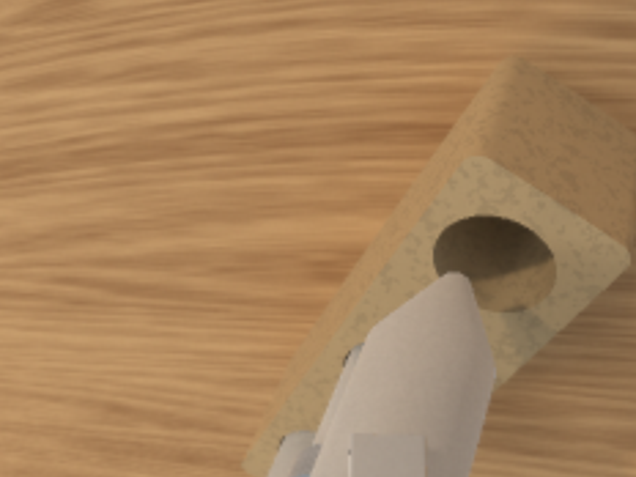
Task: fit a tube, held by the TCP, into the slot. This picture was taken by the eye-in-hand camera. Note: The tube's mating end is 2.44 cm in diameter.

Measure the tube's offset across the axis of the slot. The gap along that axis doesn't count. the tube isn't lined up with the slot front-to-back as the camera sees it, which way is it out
forward, toward the camera
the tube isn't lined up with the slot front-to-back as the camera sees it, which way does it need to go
back, away from the camera
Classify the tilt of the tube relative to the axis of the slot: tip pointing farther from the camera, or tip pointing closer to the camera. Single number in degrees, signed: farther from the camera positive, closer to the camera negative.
0
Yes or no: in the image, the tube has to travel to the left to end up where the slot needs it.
No
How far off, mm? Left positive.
6 mm
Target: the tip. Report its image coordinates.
[455, 284]
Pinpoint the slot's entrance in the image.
[494, 266]
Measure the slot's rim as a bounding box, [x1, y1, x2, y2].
[433, 215, 556, 312]
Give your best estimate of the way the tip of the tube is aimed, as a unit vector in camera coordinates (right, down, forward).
[0.30, -0.78, 0.55]
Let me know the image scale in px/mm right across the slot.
4.9
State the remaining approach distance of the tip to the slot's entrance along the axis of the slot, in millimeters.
10 mm
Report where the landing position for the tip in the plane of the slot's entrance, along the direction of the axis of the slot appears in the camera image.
[466, 252]
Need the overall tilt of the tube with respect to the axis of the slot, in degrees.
0
